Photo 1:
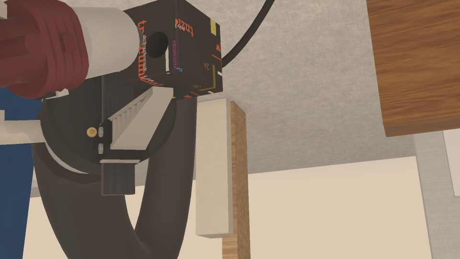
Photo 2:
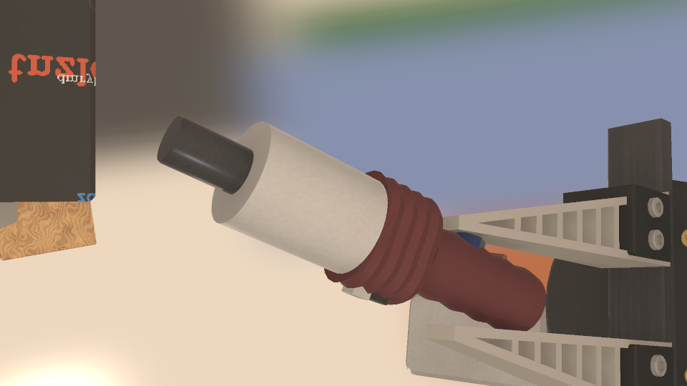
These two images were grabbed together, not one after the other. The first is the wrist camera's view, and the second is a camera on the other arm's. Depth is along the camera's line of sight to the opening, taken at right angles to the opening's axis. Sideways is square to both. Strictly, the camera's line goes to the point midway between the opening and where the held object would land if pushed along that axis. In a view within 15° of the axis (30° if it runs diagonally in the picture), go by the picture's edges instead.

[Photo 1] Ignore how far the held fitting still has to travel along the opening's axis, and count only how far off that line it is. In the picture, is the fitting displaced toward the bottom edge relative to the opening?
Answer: Yes

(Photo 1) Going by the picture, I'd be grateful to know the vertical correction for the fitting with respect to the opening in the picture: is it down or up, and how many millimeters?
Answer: Up, 1.6 mm

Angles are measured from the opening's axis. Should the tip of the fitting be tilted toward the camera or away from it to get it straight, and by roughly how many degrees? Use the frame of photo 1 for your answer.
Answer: Toward the camera, 19.1°

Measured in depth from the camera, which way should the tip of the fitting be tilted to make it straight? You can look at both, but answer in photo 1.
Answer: Toward the camera

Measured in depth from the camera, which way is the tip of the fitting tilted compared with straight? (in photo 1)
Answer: Away from the camera

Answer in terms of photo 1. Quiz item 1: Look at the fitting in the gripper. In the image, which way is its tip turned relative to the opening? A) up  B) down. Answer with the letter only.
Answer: A

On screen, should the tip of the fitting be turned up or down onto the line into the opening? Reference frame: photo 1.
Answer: down

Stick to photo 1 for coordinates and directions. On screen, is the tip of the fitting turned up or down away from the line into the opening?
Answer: up
